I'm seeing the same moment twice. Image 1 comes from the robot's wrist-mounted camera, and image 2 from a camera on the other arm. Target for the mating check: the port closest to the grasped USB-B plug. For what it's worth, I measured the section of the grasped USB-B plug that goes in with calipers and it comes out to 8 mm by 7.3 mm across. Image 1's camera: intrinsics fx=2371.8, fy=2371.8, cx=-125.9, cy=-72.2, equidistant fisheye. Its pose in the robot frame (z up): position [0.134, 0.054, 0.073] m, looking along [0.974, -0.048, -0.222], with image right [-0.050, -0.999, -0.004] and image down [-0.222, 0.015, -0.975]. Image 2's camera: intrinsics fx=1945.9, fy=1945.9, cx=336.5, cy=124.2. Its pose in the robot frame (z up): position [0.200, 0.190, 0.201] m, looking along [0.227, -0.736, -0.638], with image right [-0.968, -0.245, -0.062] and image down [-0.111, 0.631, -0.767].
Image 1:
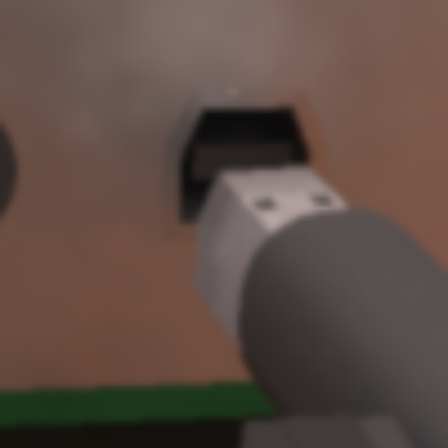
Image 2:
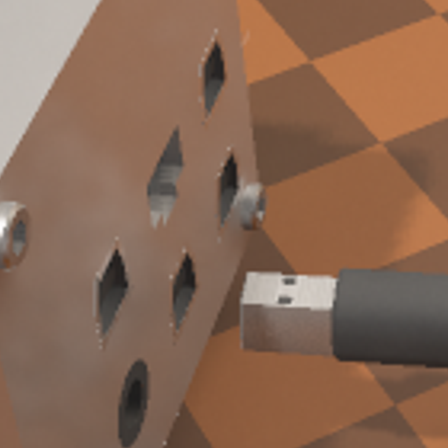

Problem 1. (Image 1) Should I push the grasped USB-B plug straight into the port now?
No. Swing the grasped USB-B plug's rear end 6.6° left, pivoting on its tip. Move the grasped USB-B plug 1 mm right and 1 mm up in the image. Then slide it straight in.

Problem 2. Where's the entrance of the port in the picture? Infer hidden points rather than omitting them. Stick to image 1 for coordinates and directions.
(245, 165)

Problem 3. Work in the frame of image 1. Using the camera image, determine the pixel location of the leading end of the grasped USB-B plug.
(259, 226)

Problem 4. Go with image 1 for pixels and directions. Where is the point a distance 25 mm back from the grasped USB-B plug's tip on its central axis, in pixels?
(411, 399)

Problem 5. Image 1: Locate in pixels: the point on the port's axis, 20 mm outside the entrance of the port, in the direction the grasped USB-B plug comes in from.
(315, 278)

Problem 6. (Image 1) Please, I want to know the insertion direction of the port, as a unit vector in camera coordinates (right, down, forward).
[-0.05, -0.22, 0.97]

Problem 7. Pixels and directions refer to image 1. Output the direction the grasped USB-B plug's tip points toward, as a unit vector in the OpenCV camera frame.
[-0.16, -0.24, 0.96]

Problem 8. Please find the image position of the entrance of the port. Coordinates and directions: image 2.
(183, 289)

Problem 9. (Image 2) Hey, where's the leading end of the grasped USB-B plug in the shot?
(244, 307)

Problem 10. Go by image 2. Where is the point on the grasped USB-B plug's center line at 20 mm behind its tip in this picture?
(400, 318)

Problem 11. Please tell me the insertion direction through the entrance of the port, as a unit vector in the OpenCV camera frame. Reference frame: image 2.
[-0.97, -0.11, 0.23]

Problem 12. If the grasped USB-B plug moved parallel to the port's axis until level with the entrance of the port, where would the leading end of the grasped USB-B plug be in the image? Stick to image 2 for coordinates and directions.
(182, 299)

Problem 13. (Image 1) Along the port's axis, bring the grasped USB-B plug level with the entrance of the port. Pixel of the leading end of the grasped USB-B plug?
(232, 181)

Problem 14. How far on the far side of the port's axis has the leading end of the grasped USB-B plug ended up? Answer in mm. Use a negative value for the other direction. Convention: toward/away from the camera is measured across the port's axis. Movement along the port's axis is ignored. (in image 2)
0
